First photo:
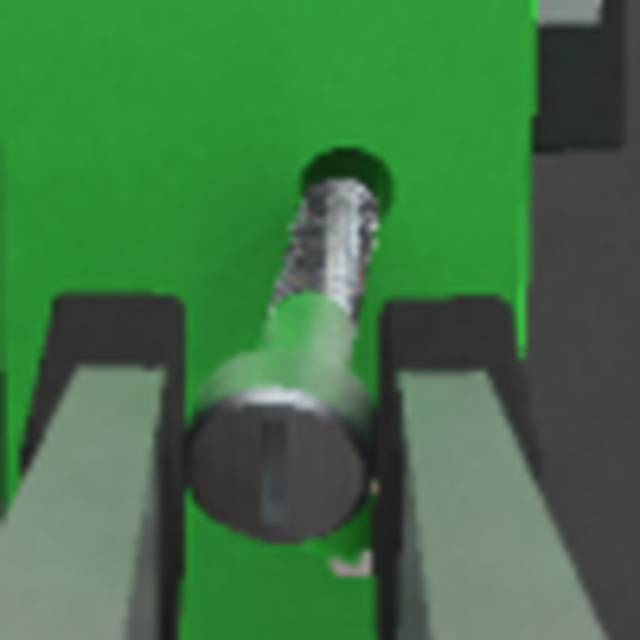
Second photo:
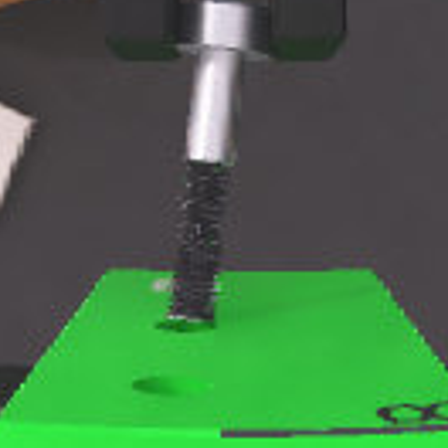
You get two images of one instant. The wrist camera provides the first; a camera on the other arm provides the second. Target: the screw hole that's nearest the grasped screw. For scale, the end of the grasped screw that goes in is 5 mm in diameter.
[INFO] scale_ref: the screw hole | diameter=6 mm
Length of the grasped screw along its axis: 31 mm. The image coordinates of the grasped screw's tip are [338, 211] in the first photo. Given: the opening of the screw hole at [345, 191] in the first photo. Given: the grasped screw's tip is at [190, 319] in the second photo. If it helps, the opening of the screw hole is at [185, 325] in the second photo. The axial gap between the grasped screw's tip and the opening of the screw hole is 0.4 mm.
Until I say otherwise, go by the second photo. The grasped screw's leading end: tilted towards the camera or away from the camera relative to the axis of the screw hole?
towards

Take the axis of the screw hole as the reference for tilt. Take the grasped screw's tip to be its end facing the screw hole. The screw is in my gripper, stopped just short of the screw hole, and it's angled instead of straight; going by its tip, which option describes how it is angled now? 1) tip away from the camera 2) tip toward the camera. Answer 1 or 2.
2
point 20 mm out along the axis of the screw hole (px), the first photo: [351, 316]
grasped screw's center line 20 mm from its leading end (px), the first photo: [300, 369]
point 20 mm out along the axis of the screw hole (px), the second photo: [185, 117]
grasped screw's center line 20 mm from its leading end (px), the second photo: [214, 114]
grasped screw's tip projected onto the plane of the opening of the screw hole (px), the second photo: [190, 323]
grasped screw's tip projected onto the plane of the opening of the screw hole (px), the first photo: [338, 209]
